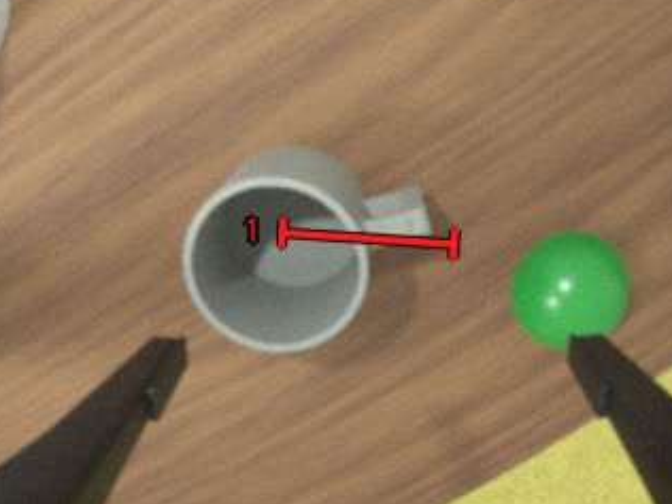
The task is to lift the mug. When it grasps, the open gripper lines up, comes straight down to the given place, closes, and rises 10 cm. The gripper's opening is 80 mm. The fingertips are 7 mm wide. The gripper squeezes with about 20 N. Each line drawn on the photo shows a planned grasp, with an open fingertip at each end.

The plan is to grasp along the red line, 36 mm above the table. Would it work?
Yes
